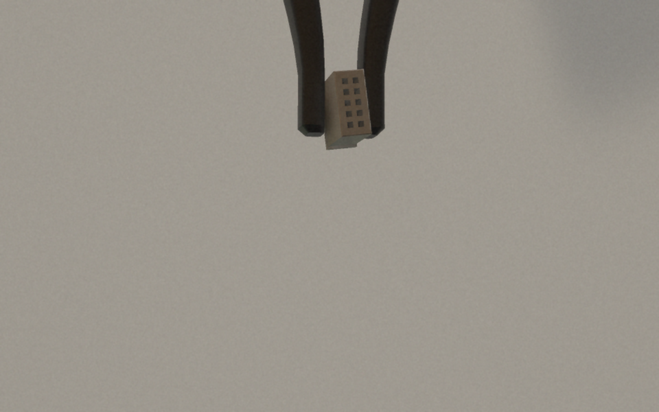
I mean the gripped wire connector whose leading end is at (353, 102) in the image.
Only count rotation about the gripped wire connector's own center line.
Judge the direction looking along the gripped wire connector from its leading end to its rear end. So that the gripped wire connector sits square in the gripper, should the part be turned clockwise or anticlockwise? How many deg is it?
Clockwise, 7.2 degrees
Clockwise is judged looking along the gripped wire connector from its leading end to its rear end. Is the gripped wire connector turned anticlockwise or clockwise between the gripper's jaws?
Anticlockwise
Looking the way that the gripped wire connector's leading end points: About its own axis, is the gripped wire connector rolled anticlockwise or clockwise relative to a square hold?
Clockwise
